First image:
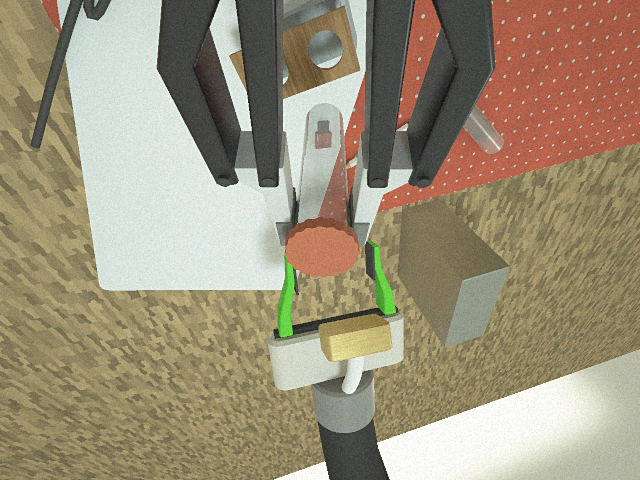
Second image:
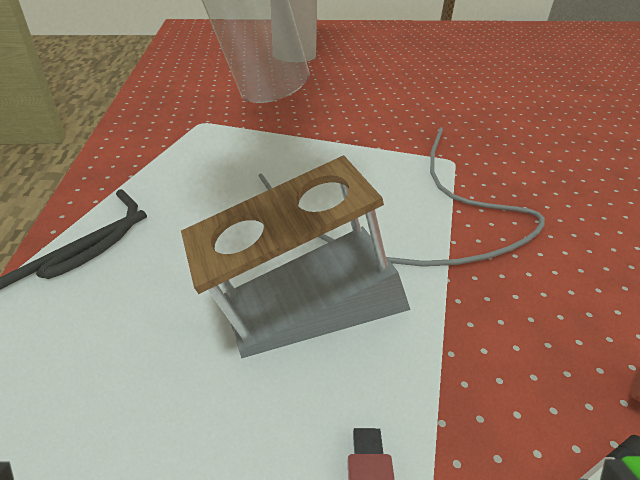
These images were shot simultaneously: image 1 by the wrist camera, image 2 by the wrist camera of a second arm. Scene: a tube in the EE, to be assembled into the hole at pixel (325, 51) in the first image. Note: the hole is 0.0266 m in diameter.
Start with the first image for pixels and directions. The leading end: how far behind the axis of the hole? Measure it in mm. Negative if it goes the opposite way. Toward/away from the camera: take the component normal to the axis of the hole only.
+22.6
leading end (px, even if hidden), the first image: [324, 121]
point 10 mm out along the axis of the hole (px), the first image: [325, 55]
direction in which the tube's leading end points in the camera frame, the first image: [0.03, -0.72, 0.69]
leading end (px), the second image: [275, 85]
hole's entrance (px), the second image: [322, 192]
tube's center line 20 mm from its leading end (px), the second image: [254, 25]
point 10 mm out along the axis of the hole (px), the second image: [316, 176]
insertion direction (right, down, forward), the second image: [0.26, 0.69, 0.68]
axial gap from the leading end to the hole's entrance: 66.6 mm
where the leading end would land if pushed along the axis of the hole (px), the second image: [324, 224]
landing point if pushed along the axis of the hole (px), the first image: [325, 82]

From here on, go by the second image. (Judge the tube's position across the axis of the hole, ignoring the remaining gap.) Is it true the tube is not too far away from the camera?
Yes

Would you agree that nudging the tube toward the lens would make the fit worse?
Yes
